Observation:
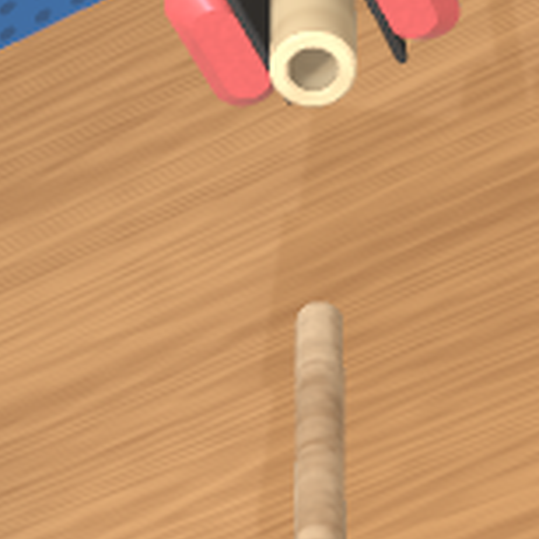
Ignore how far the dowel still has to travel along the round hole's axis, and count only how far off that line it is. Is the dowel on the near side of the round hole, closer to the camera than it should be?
No
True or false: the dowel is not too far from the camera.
False
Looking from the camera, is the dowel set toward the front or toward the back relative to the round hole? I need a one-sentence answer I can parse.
It is set toward the back.
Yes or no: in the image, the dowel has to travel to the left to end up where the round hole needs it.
Yes
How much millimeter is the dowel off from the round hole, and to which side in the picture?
1 mm to the right
